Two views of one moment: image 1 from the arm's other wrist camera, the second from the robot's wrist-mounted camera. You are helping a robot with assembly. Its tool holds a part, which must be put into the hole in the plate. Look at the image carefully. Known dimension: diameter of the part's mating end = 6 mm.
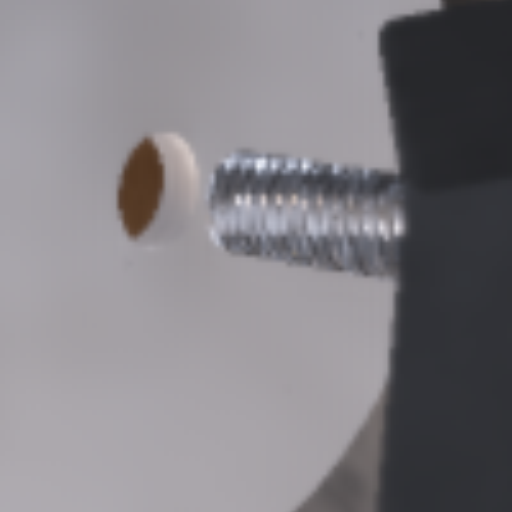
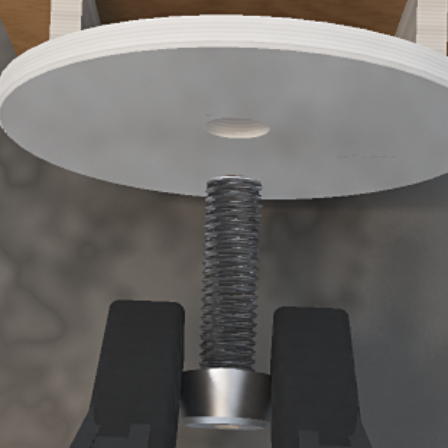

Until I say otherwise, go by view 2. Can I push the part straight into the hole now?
Yes. It's lined up and straight, so slide it straight in.
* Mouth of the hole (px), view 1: (158, 191)
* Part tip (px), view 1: (236, 201)
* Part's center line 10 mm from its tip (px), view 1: (379, 224)
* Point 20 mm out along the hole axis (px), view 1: (442, 237)
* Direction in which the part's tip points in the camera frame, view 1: [-0.66, -0.07, 0.75]
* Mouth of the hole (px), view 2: (236, 128)
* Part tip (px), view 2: (234, 182)
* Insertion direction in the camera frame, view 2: [0.04, -0.99, 0.09]
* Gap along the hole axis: 5.7 mm
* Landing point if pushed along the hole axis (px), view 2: (236, 128)
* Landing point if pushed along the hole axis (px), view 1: (160, 189)
